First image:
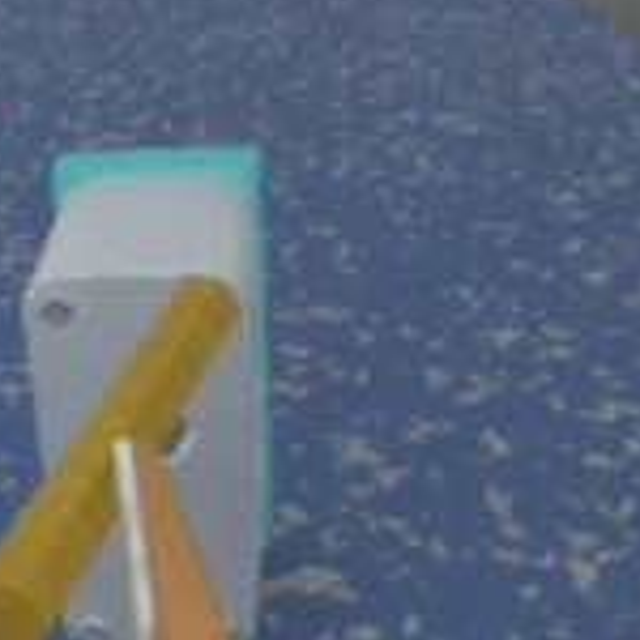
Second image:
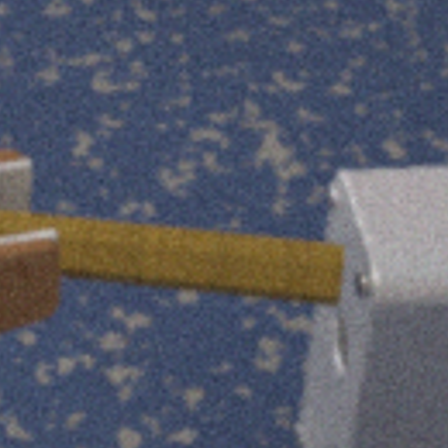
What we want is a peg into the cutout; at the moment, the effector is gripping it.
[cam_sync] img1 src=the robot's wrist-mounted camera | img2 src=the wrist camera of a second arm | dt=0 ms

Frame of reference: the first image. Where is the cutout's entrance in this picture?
[155, 434]
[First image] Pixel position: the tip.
[205, 307]
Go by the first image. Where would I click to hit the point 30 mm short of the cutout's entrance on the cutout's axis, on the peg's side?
[134, 547]
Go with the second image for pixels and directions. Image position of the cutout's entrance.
[340, 340]
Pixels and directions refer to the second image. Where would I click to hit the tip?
[341, 275]
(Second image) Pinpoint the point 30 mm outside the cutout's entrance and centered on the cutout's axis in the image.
[178, 348]
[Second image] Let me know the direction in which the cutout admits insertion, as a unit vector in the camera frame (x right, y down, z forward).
[1.00, -0.04, 0.09]
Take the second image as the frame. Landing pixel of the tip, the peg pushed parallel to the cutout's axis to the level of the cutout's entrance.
[368, 274]
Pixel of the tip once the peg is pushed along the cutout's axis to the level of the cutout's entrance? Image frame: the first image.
[207, 292]
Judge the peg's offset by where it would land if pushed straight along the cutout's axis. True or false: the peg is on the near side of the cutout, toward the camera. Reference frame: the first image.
True
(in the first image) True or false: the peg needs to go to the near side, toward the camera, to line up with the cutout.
False
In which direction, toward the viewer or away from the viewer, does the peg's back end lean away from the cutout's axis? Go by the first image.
Away
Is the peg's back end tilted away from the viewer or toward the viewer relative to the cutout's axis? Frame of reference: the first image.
Away
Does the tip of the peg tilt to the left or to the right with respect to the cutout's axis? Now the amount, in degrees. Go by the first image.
13° right
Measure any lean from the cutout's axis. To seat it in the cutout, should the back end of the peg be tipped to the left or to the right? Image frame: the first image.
right
